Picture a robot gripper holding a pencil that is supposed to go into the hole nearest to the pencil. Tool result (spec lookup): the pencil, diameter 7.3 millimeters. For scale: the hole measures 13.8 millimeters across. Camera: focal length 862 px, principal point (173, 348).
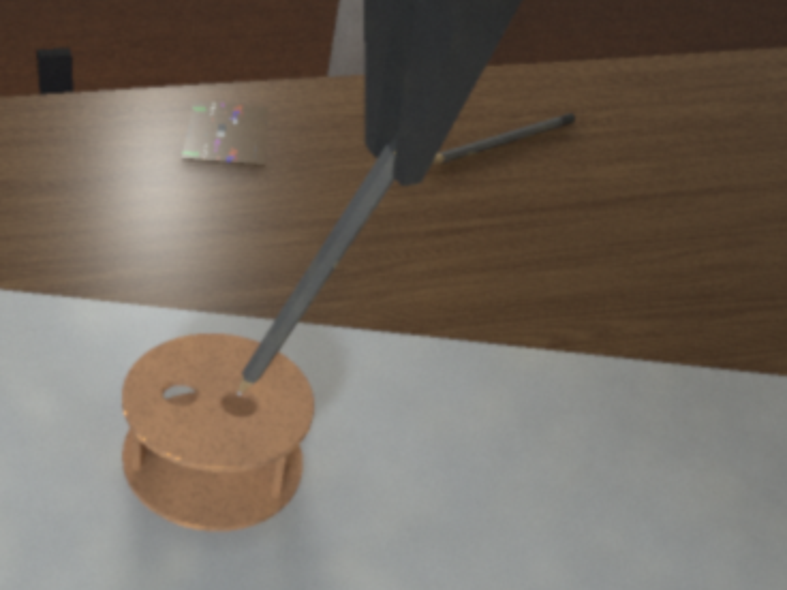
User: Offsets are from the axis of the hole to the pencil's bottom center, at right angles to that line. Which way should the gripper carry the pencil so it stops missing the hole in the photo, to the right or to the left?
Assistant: It should carry it to the right.
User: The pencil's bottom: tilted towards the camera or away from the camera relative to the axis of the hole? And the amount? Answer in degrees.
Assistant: 12° away
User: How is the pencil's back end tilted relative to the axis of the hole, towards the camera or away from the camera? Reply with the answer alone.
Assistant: towards
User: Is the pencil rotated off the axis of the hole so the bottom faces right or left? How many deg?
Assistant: 16° left
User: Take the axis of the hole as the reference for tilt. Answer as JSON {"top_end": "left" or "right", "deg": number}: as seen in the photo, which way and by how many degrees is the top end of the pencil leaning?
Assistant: {"top_end": "right", "deg": 16}
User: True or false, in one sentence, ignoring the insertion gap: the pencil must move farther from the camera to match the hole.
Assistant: True, it must move farther from the camera.
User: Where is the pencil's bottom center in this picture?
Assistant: (238, 395)
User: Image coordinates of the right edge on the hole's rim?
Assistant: (257, 405)
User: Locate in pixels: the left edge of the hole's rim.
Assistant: (222, 401)
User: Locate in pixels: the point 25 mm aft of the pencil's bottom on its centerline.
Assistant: (260, 360)
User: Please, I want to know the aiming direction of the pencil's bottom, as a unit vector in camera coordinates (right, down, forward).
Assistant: [-0.27, 0.55, 0.79]
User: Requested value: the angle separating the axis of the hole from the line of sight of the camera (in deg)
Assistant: 46
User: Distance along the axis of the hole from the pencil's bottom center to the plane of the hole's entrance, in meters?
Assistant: 0.007 m
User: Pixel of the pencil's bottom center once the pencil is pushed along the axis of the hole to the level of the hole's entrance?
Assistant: (236, 407)
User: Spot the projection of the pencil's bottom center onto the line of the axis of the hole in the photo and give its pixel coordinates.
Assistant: (241, 390)
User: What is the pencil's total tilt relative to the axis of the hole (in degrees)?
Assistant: 20
